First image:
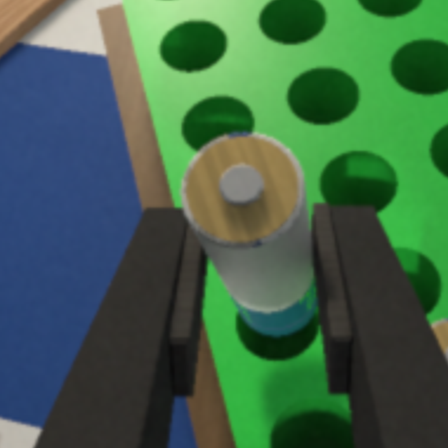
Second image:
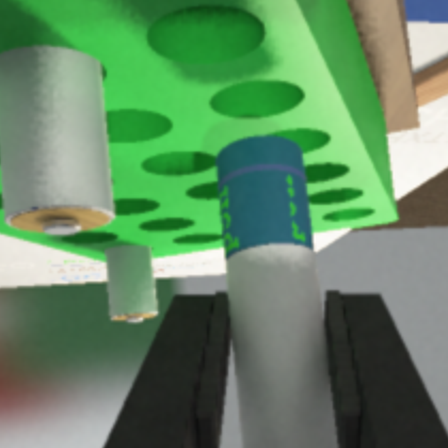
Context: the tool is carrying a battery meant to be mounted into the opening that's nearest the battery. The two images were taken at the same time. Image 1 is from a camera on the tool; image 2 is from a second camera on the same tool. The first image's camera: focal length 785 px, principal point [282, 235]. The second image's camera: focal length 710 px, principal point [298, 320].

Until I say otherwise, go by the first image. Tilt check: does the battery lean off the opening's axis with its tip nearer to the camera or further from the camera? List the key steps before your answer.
Tip at [277, 295]
50 mm back along its center line: [242, 188]
If it were straight, that would be at [241, 122]
The difference has a component of 60.9 px nearer to the camera
At about 7.09 px/mm, that's 60.9 / 7.09 = 8.6 mm
Its back end leans asin(8.6 / 50) = 10° that way, so its tip points further from the camera
Answer: further
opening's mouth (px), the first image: [277, 320]
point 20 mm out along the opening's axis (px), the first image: [267, 273]
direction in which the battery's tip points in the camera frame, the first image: [0.07, 0.32, 0.95]
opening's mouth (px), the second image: [257, 100]
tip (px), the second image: [259, 155]
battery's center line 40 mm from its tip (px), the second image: [285, 397]
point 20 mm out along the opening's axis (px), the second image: [270, 220]
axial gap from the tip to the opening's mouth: 9.0 mm
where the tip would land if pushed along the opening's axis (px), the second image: [253, 103]
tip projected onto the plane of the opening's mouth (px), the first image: [281, 315]

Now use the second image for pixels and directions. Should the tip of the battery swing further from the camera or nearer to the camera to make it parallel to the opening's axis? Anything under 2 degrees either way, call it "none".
nearer

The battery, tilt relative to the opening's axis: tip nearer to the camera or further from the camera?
further
